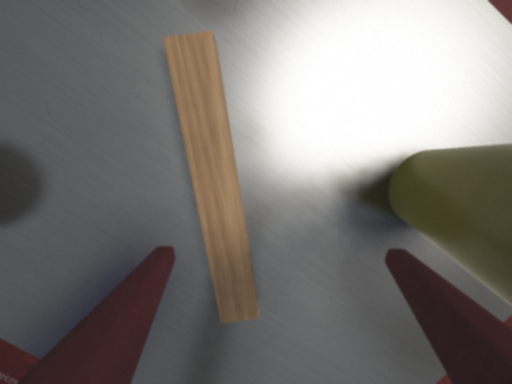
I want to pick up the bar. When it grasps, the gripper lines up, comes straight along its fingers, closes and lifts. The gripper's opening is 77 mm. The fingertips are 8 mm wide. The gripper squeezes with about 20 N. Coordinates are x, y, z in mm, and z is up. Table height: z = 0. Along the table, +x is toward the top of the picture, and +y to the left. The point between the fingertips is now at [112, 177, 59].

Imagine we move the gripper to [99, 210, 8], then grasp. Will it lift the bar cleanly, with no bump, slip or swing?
Yes.

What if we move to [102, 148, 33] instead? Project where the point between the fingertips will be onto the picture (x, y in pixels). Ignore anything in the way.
[334, 247]

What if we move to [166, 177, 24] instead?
[275, 108]

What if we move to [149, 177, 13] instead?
[273, 145]

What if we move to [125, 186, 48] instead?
[255, 210]

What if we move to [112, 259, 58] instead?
[57, 252]

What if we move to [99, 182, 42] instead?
[265, 263]
